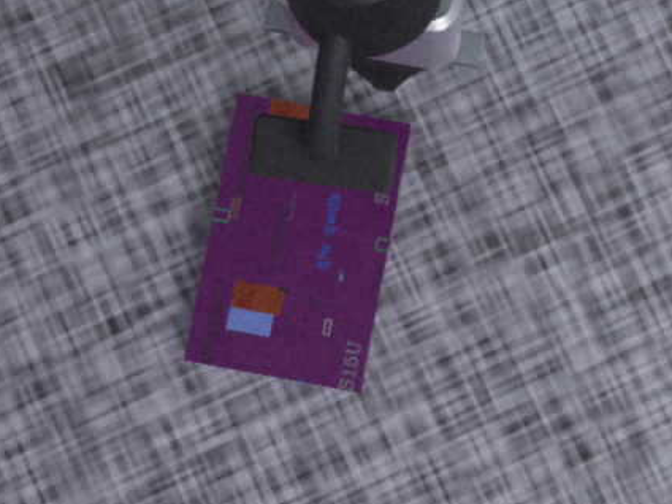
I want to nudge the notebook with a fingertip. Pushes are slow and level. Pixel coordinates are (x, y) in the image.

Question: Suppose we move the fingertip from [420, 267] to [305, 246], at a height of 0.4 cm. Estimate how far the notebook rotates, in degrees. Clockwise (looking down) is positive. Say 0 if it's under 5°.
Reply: 0

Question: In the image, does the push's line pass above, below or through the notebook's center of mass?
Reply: Through it

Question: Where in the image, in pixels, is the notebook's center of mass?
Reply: [299, 243]

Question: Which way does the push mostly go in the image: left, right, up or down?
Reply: left
